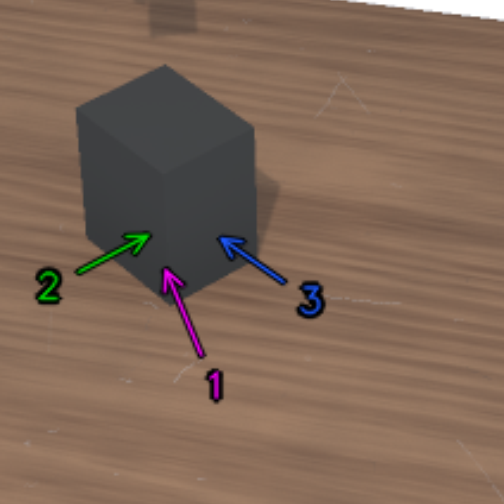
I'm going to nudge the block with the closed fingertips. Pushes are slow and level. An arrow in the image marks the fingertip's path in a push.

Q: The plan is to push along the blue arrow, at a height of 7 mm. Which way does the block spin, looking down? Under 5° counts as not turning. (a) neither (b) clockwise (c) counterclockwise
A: c
